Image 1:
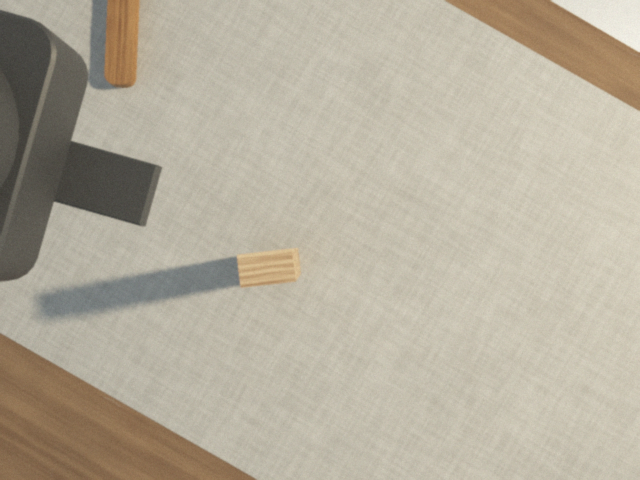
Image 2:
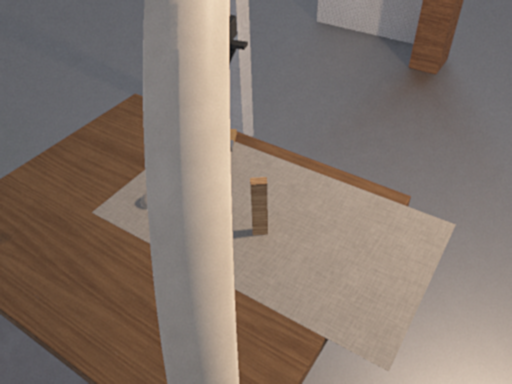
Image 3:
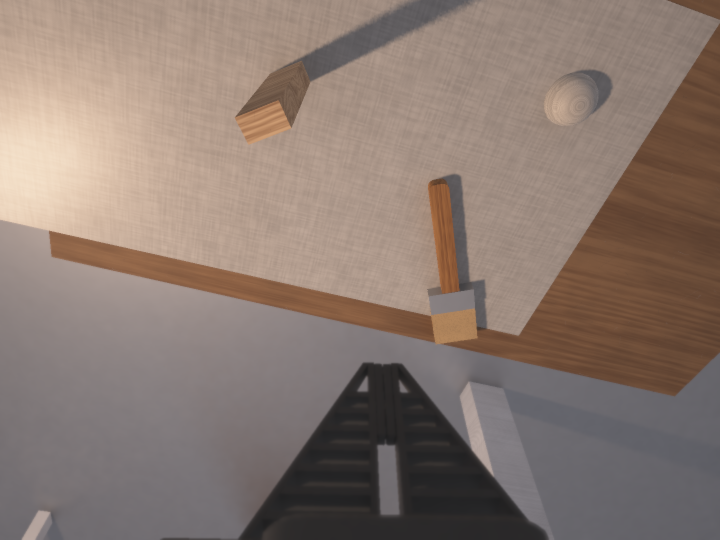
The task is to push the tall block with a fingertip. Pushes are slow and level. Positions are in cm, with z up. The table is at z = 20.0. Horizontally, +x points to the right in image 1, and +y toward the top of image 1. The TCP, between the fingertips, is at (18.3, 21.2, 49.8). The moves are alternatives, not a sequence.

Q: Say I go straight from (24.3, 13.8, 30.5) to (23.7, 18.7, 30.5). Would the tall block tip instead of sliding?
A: Yes

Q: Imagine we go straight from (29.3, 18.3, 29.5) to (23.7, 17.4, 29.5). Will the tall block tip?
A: Yes.
